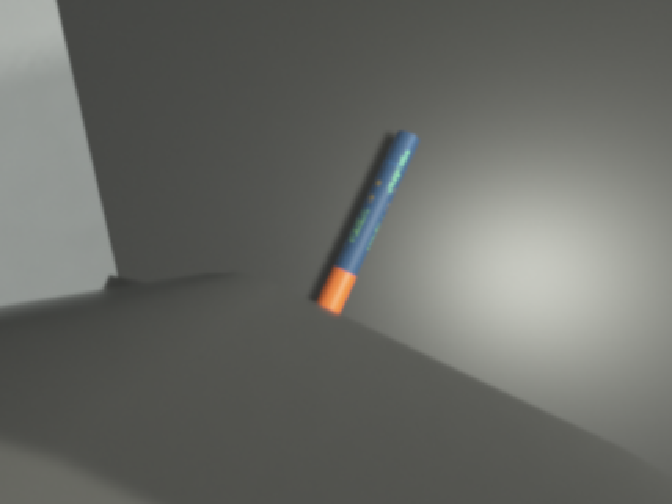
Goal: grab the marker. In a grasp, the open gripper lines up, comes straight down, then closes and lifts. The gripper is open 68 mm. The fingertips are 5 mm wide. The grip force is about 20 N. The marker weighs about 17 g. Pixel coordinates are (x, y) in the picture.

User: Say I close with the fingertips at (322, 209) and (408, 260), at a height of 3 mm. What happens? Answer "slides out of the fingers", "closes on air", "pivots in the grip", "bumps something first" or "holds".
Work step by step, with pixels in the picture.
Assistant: Way in: clear.
The fingers overlap it by 14 mm from their tips.
Width at the pads: 16 mm
Once gripped, the pads press on it about 5° from head-on.
Weight: about 17 g
Center of mass: (364, 231), 1 mm horizontally from the middle of where it's gripped
The pads can hold that.
Answer: holds
